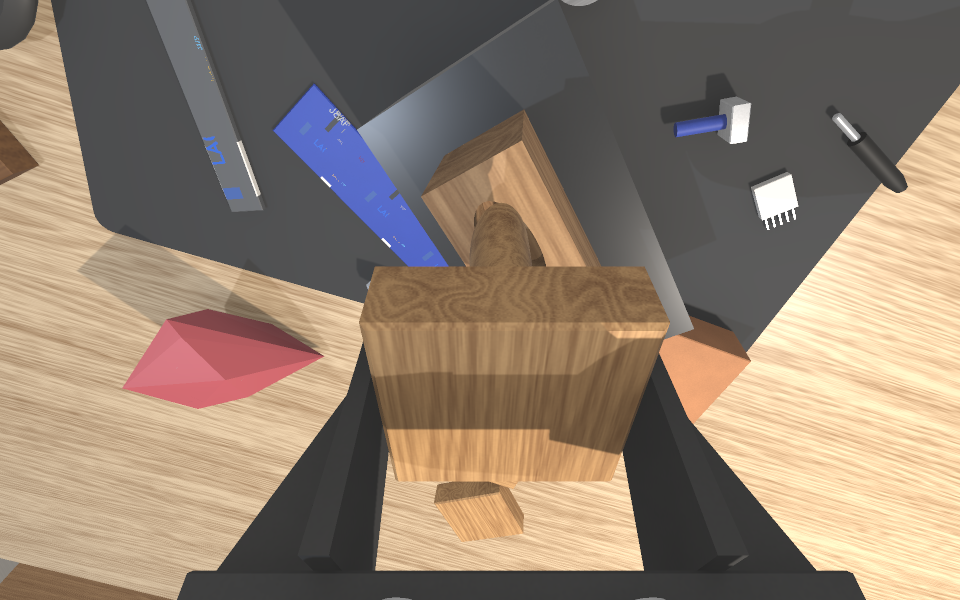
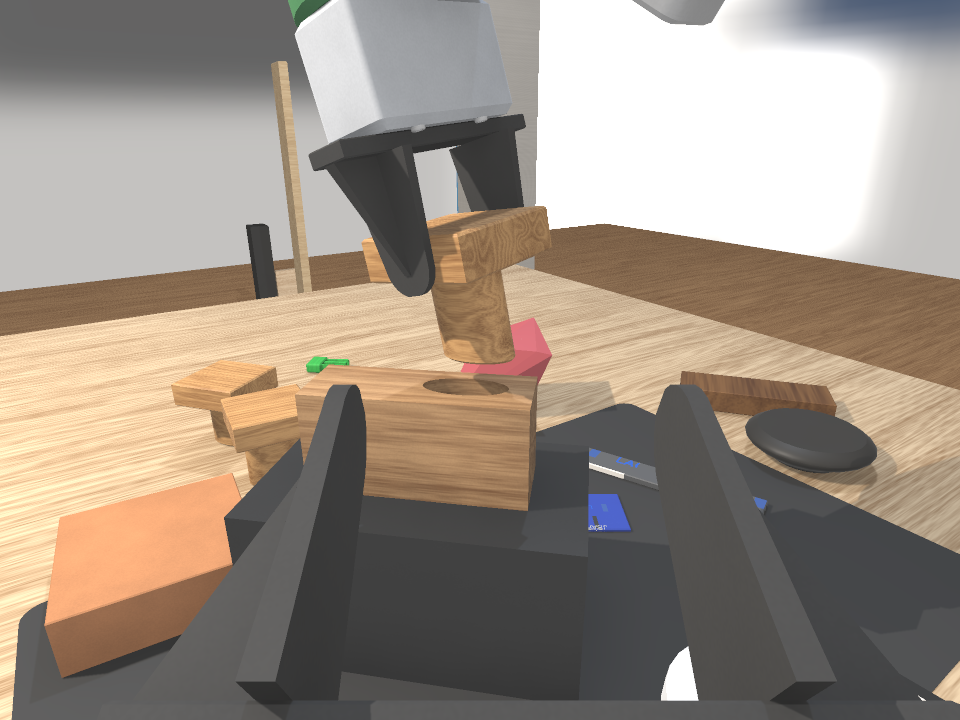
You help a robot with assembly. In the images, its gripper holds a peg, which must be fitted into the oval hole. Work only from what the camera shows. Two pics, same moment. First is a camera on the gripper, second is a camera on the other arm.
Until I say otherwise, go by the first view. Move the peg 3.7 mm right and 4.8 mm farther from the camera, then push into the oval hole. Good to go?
No. Tilt the peg's rear end 6 deg left and 8 deg closer to the camera, pivoting on its tip. Turn it 31 deg counterclockwise, as seen from its rear end. Then make that move, and guide it straight in.
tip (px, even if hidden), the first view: (499, 257)
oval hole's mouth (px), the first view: (511, 251)
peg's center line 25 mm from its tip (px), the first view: (502, 313)
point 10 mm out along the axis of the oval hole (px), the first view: (510, 265)
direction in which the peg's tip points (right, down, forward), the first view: [0.00, -0.65, 0.76]
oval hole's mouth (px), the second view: (465, 386)
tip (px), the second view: (479, 356)
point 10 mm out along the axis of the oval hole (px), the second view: (465, 365)
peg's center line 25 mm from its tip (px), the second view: (468, 300)
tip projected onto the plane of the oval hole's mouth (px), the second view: (479, 387)
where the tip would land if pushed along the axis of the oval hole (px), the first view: (501, 237)
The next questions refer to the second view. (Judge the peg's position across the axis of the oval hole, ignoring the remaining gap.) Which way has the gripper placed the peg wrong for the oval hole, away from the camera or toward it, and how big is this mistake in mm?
Toward the camera, 0.7 mm.
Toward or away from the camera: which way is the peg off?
Toward the camera
